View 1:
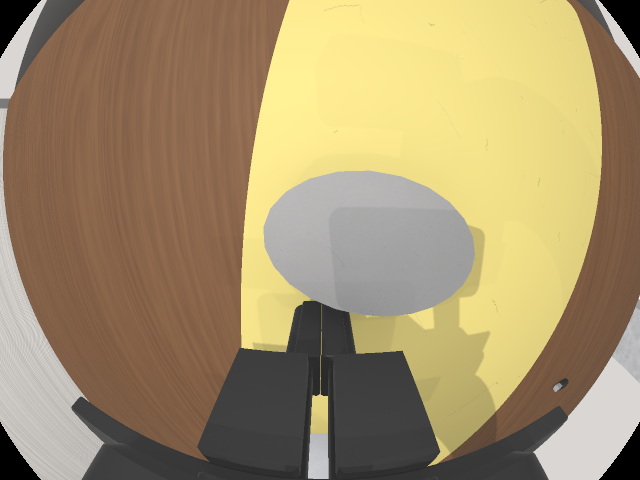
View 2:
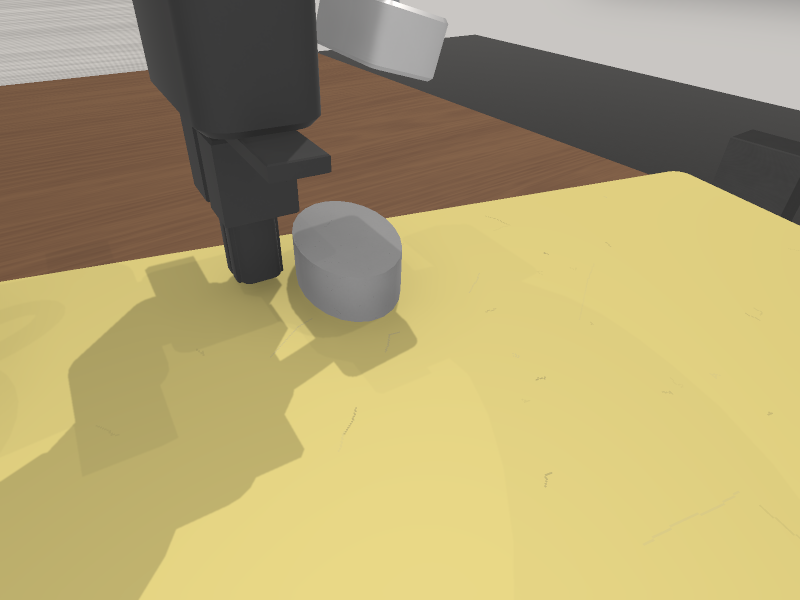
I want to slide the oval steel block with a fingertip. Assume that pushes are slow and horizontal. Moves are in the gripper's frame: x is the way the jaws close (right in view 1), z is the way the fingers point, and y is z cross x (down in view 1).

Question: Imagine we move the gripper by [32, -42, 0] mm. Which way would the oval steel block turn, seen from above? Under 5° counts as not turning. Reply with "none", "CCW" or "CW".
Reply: CCW

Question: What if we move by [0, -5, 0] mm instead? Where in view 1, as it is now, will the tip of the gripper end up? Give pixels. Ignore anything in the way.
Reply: [321, 311]
